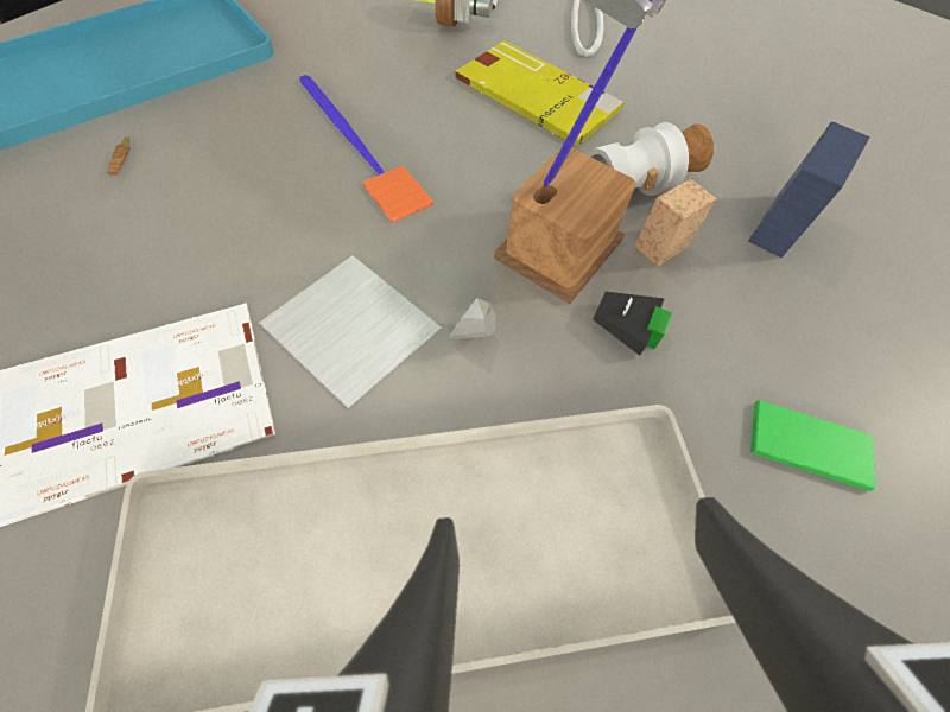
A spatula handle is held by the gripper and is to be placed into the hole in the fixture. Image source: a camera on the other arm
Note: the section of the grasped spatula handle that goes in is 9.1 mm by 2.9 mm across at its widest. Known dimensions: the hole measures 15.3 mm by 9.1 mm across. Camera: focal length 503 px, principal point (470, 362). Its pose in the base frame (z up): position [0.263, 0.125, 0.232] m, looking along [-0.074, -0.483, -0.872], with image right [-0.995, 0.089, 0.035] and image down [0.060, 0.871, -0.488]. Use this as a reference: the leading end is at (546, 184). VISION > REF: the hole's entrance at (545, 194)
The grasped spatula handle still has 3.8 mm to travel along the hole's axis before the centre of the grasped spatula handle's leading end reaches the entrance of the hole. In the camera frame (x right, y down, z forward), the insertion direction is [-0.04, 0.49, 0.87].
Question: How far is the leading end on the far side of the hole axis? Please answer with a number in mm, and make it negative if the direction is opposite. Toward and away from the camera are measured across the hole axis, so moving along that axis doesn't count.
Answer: +3
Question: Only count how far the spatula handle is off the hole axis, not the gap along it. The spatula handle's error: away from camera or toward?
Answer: Away from the camera.
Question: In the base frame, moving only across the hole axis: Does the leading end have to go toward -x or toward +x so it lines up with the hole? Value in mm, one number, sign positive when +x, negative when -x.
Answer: +1
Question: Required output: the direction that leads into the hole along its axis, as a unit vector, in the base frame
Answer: [0.00, 0.00, -1.00]
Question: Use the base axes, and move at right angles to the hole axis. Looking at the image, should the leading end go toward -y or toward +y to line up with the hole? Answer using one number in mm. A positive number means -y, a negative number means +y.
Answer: -3
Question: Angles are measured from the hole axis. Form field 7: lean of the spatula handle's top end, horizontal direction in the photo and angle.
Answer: Right, 13°
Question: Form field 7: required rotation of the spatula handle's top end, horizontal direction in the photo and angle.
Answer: Left, 13°
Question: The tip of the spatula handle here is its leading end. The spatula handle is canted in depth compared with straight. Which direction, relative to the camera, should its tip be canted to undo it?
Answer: Toward the camera
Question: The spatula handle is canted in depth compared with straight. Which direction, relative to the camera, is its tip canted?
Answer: Away from the camera
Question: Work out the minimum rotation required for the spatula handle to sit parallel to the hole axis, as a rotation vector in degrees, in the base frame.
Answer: [9, 10, 0]
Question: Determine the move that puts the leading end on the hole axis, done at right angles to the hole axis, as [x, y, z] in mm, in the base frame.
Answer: [0.9, 3.4, 0.0]
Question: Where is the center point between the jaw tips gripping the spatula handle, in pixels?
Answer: (652, 11)
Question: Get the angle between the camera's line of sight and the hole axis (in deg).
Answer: 49 degrees
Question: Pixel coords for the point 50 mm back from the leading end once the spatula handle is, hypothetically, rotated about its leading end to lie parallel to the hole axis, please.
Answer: (566, 92)
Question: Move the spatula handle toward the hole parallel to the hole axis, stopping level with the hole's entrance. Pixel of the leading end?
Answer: (545, 189)
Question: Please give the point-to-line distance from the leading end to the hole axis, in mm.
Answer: 3 mm
